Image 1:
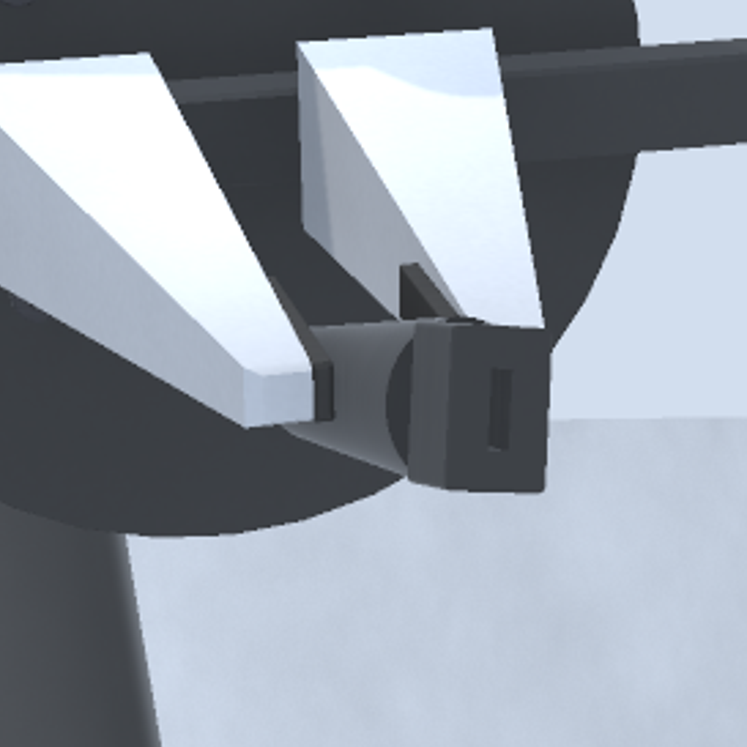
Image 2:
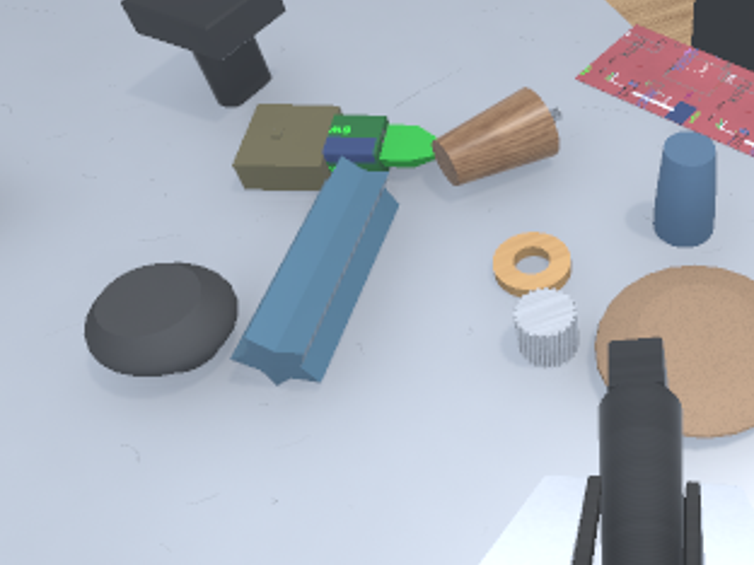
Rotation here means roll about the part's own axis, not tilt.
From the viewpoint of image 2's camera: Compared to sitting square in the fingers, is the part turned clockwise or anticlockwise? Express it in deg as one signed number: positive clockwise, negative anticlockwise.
-9

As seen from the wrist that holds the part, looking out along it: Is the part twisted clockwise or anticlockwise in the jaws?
anticlockwise

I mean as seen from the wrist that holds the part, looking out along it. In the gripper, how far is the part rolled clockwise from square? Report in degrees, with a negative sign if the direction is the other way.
-9

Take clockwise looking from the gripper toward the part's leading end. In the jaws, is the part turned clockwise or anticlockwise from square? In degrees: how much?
anticlockwise, 9°

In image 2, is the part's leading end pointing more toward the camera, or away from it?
away
